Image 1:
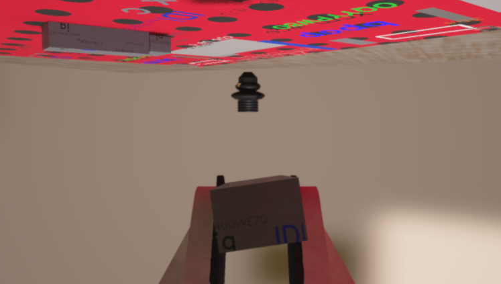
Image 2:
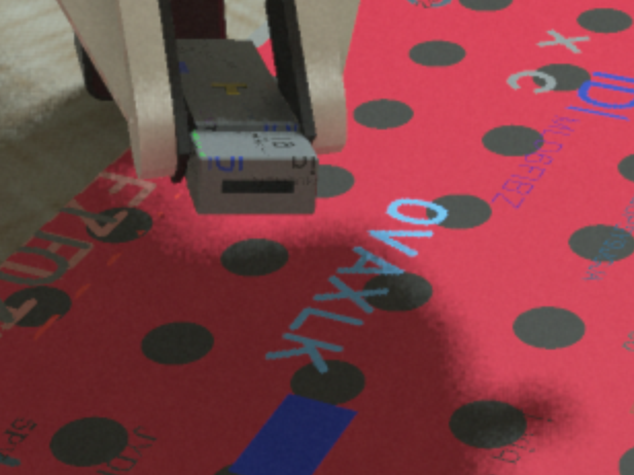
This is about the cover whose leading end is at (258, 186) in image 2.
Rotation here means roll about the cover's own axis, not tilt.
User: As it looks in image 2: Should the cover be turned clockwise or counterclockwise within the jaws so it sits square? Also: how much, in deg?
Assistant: 8° counterclockwise
